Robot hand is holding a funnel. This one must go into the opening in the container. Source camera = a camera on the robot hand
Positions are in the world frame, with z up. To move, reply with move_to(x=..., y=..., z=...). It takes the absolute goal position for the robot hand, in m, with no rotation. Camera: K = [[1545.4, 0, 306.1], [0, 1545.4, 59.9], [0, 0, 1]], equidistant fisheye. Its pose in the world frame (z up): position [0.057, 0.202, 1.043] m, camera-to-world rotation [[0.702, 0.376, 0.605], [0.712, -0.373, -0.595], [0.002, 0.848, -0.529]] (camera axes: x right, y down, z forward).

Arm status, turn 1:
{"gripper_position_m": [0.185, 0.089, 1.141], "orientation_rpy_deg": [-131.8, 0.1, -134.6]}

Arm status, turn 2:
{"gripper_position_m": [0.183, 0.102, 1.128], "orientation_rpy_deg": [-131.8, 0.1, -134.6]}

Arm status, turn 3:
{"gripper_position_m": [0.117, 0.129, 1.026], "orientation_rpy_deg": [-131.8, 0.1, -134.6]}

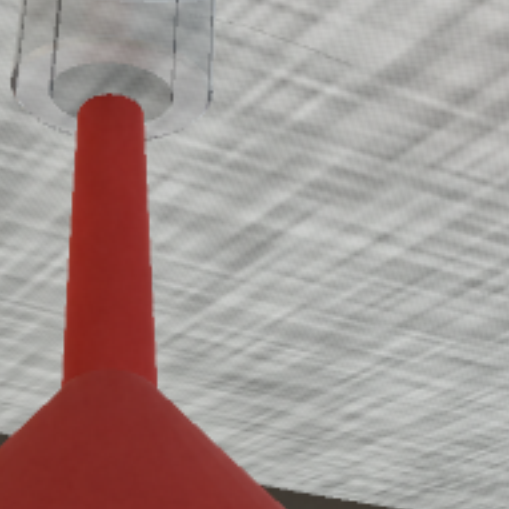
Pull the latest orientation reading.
[-131.8, 0.1, -134.6]
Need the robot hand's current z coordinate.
1.026
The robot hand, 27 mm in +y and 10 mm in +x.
move_to(x=0.127, y=0.156, z=1.026)
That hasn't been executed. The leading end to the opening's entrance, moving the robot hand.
move_to(x=0.117, y=0.129, z=1.024)
